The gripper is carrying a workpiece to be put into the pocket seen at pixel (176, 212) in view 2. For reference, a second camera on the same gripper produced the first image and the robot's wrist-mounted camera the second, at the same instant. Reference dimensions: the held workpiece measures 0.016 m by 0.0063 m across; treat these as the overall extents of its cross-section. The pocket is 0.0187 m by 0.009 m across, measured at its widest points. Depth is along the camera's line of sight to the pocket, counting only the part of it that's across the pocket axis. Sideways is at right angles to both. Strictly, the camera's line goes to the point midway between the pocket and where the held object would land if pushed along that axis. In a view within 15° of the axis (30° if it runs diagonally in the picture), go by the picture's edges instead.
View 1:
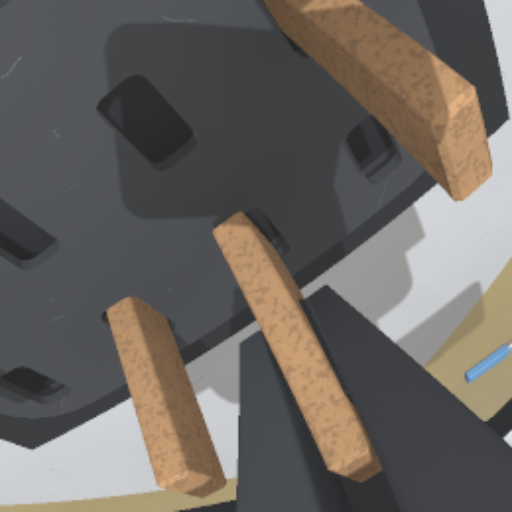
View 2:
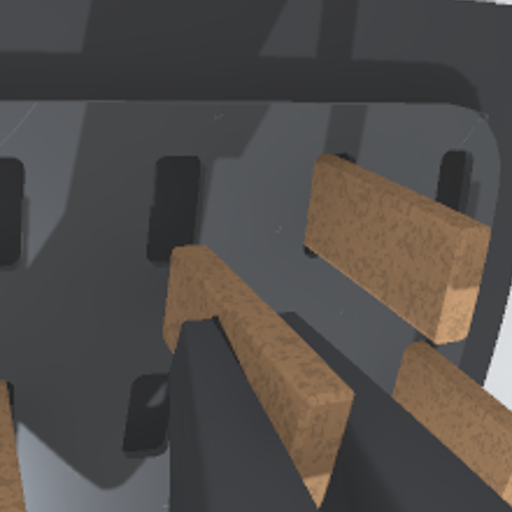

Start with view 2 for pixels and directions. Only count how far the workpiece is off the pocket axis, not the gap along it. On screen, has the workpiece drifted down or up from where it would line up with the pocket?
Down
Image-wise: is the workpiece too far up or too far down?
Too far down
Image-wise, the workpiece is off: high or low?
Low
